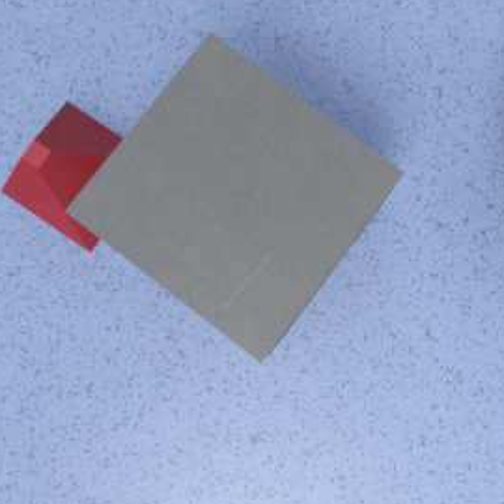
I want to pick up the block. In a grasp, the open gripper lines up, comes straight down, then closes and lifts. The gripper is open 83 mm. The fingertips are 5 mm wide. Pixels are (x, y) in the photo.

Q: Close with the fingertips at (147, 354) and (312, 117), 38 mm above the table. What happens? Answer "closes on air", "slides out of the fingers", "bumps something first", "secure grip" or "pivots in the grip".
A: secure grip
